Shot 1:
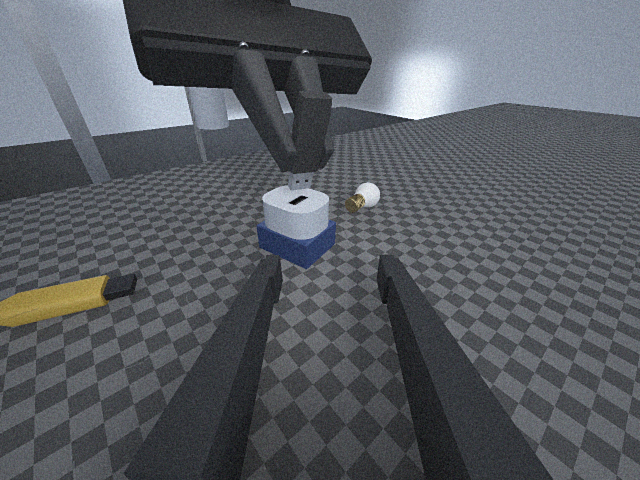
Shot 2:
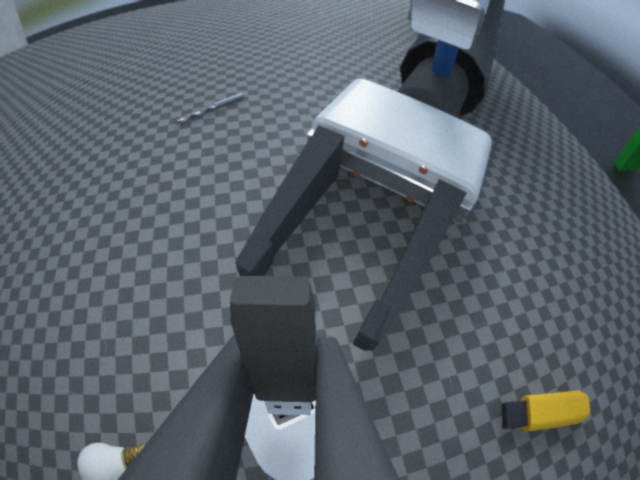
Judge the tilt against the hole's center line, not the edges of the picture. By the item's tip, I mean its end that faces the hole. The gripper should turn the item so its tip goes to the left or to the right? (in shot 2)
So the tip goes to the left.

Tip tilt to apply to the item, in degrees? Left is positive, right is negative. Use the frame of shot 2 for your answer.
+4°

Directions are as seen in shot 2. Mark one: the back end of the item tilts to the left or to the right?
left

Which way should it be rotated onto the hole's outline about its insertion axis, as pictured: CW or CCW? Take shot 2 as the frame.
CCW

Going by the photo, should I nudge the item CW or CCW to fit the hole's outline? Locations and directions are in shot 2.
Nudge it 29° CCW.

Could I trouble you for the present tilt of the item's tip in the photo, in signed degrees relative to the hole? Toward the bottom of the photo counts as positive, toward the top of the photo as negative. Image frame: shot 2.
+17°

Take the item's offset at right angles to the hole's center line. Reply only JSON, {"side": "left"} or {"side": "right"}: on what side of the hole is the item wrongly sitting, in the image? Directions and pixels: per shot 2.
{"side": "left"}

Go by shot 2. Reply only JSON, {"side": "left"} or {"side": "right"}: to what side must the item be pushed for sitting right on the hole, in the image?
{"side": "right"}

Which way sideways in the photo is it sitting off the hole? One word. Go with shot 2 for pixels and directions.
left
